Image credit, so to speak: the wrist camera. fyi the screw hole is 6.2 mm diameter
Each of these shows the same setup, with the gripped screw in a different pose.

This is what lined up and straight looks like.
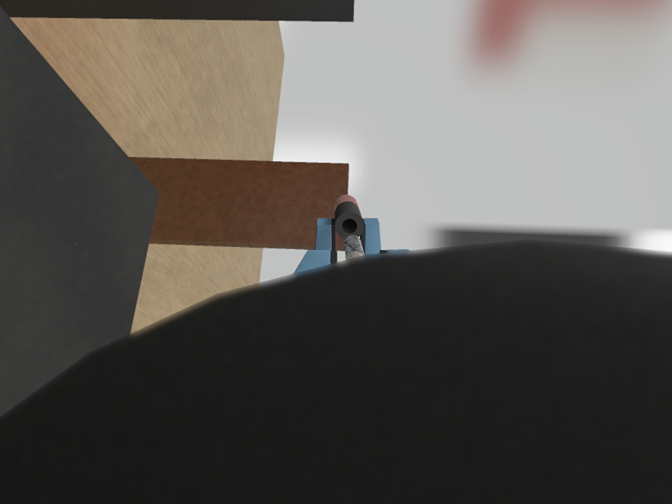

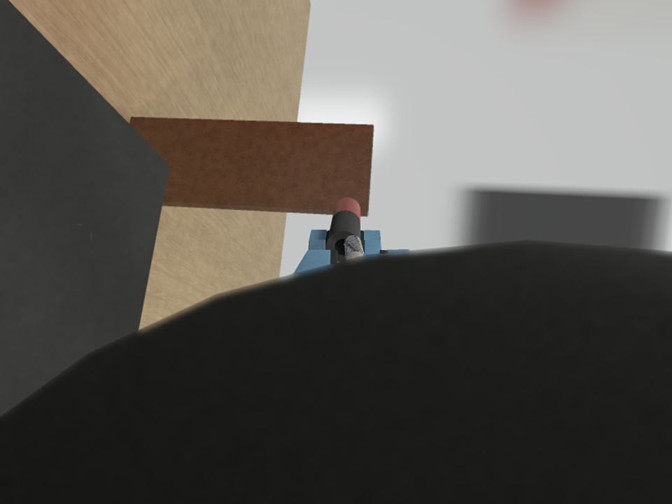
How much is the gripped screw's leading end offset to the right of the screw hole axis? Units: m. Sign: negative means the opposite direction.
0.0031
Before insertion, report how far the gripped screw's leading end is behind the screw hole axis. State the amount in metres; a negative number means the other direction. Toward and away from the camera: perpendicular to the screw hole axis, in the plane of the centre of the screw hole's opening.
-0.0019
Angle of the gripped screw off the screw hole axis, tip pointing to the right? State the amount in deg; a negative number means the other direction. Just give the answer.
-3
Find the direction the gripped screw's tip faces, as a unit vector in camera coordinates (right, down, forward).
[0.01, -0.28, 0.96]

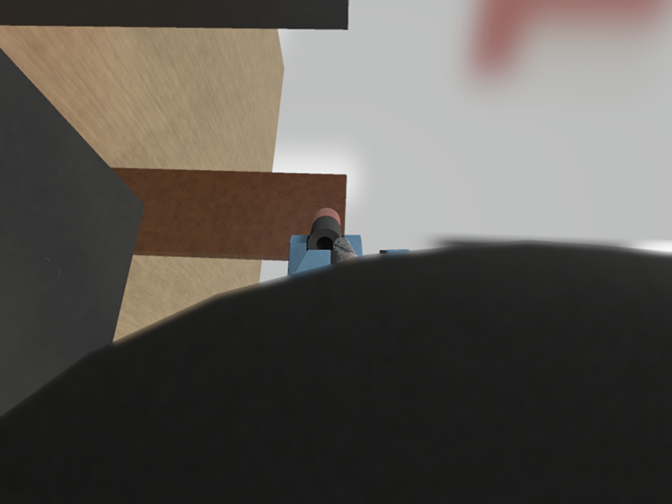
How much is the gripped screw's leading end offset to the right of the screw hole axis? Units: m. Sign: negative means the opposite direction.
0.0057
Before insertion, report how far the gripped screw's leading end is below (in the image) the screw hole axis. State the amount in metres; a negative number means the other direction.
0.0000
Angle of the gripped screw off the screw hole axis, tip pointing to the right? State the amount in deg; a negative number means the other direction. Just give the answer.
-6
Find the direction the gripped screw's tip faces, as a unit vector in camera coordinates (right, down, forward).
[-0.10, -0.26, 0.96]

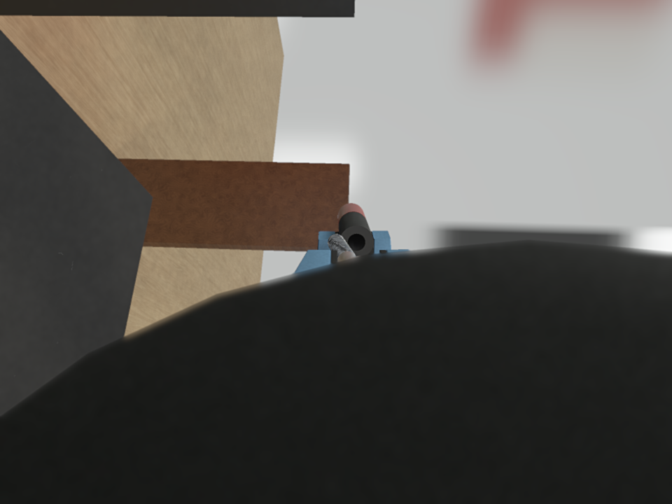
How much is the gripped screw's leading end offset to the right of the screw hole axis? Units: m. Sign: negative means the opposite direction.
-0.0072
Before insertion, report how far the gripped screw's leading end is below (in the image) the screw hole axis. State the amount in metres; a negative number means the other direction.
-0.0002
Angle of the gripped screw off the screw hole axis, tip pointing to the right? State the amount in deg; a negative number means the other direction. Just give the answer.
-9
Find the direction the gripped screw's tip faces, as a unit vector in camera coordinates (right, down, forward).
[-0.15, -0.29, 0.95]

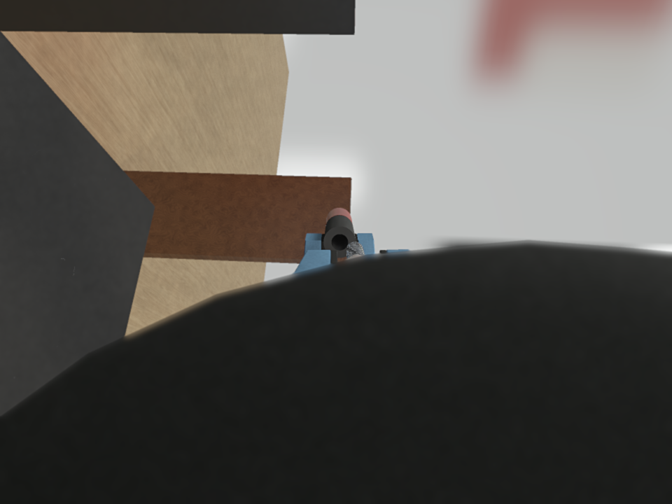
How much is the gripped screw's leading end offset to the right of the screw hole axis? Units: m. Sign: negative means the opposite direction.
0.0051
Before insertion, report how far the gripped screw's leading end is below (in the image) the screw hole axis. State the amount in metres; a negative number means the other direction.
0.0008
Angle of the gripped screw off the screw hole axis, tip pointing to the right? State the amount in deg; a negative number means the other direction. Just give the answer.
1
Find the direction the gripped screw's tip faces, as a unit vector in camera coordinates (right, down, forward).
[0.03, -0.21, 0.98]

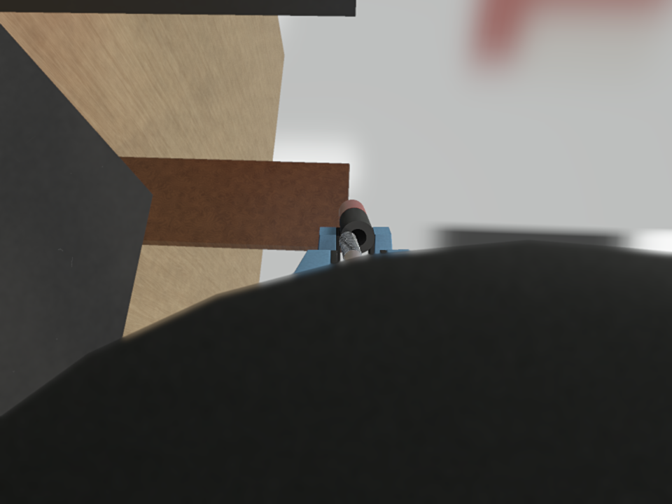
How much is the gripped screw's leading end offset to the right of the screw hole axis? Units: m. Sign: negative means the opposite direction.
-0.0035
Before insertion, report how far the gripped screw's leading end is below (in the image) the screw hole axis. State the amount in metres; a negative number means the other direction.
0.0005
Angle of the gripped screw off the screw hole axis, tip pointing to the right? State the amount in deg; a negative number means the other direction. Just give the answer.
-3
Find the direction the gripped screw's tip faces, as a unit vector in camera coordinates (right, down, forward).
[-0.04, -0.32, 0.95]

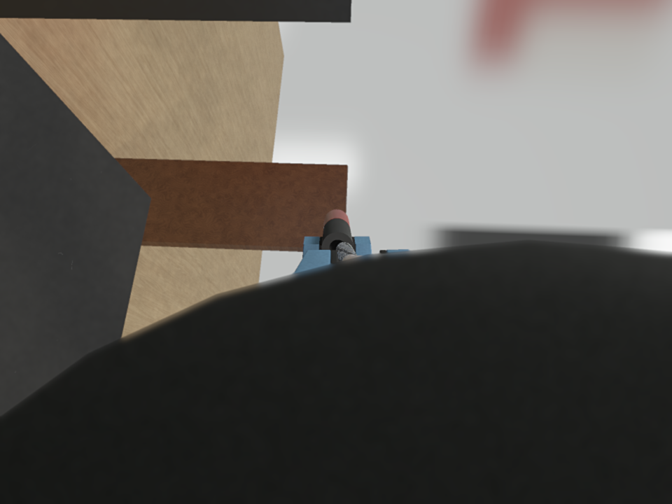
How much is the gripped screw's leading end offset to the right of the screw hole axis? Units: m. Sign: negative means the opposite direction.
0.0021
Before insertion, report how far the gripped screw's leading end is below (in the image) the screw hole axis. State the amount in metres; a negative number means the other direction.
-0.0021
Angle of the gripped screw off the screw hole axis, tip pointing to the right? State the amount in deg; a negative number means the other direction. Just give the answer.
-4
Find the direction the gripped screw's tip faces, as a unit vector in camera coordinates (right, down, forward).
[-0.07, -0.21, 0.98]

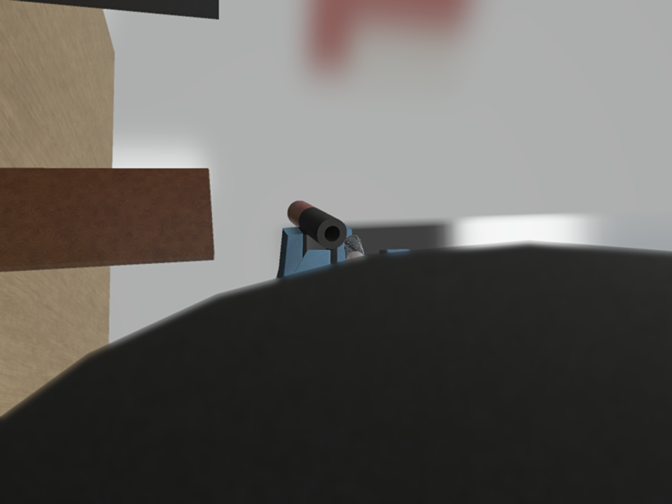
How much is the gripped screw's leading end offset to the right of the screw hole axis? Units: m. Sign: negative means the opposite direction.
0.0022
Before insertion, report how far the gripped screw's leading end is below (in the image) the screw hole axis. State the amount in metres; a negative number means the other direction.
0.0002
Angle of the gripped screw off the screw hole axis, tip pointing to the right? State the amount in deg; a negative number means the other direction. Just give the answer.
19
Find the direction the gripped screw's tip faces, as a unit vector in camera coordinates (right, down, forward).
[0.01, -0.28, 0.96]
